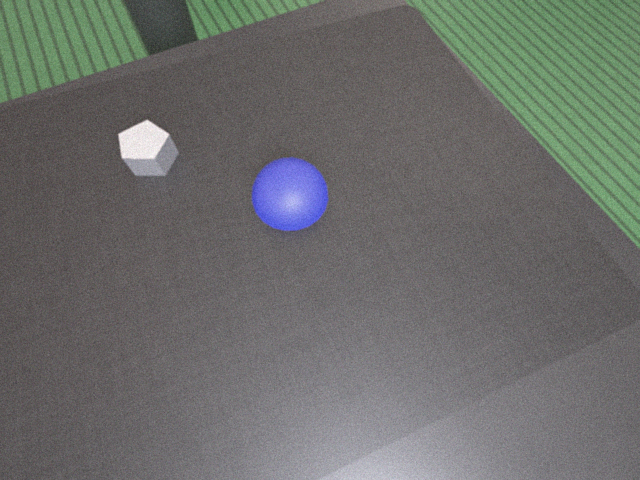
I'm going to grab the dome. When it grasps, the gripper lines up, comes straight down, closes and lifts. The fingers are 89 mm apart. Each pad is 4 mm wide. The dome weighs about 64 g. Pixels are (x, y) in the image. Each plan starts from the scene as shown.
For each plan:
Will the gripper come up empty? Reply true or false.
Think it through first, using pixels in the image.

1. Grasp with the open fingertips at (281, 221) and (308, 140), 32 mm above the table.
Way in: clear.
The fingers overlap it by 4 mm from their tips.
They meet a corner or a slope.
That's too steep for friction to hold.
Answer: true

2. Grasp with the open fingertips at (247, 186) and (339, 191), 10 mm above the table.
Way in: clear.
The fingers overlap it by 27 mm from their tips.
Width at the pads: 70 mm
Once gripped, the pads press on it about 15° from head-on.
Weight: about 64 g
Center of mass: (289, 188), 3 mm horizontally from the middle of where it's gripped
The pads can hold that.
Answer: false
